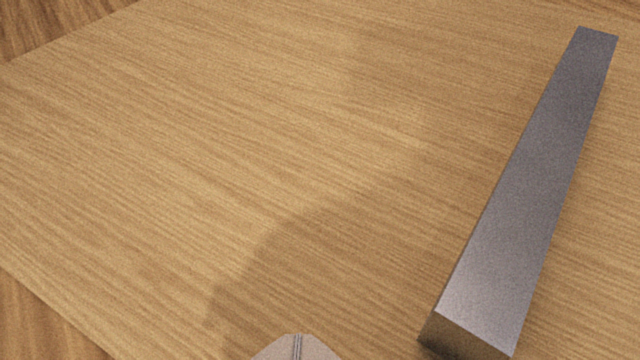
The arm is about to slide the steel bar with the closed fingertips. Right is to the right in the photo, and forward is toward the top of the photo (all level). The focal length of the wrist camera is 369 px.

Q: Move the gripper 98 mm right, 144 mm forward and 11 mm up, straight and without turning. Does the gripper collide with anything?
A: No
